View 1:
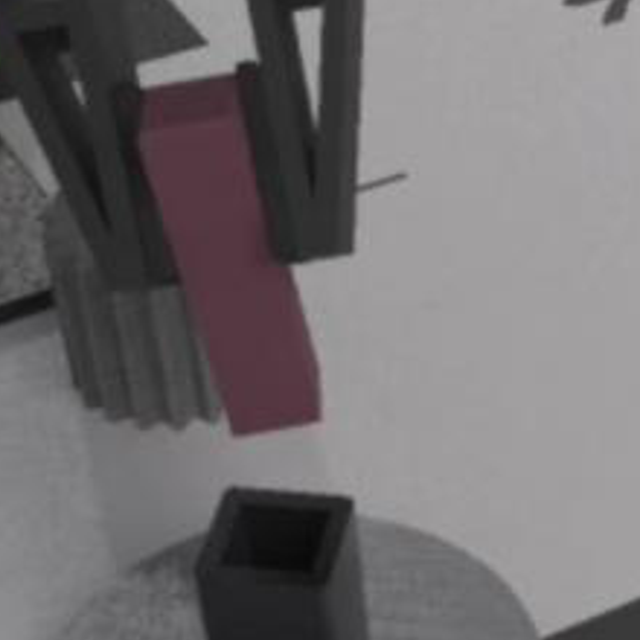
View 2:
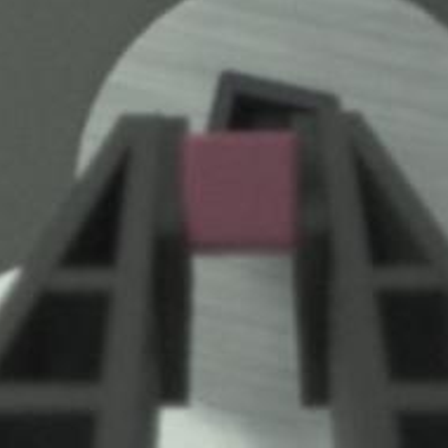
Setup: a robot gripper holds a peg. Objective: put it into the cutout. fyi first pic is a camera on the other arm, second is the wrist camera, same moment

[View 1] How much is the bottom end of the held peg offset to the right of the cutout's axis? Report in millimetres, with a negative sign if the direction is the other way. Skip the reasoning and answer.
1.7

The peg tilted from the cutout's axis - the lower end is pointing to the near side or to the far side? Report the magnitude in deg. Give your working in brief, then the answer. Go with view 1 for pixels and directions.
If it were straight, the peg would be seen about 51° from end-on
It's seen about 54° from end-on
Its top leans 54 - 51 = 3° to the far side, so its lower end points to the near side
Answer: 3 degrees to the near side

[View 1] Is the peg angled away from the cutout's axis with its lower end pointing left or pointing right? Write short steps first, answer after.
Lower end at (278, 406)
20 mm back along its center line: (217, 203)
If it were straight, that would be at (250, 203)
The difference has a component of 32.8 px left
At about 13.26 px/mm, that's 32.8 / 13.26 = 2.5 mm
Its top leans asin(2.5 / 20) = 7° that way, so its lower end points right
Answer: Right

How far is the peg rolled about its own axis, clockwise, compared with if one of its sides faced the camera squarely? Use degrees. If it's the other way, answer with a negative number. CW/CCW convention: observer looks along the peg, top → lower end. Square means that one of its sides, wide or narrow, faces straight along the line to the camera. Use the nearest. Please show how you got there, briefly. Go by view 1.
Across its lower end, its midline runs from (239, 413) to (316, 399)
Square to the camera, that would run from (239, 416) to (316, 395)
So it's rolled about 9° clockwise
Answer: 9

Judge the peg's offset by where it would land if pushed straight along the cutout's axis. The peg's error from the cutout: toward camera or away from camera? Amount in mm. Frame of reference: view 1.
Away from camera, 6.5 mm.

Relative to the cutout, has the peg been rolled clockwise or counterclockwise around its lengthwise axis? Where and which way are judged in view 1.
Counterclockwise
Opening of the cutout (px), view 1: (275, 535)
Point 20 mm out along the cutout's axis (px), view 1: (247, 344)
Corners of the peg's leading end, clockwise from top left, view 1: (239, 389), (315, 375), (318, 423), (239, 437)
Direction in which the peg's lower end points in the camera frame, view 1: [0.11, 0.73, 0.67]
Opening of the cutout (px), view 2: (266, 142)
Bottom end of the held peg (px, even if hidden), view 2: (241, 211)
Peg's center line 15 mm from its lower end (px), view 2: (241, 201)
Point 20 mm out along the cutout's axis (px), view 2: (237, 111)
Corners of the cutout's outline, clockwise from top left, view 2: (234, 90), (318, 110), (298, 196), (214, 175)
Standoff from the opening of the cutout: 8.4 mm
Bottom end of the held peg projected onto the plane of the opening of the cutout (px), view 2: (253, 218)
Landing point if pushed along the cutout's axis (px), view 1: (288, 482)
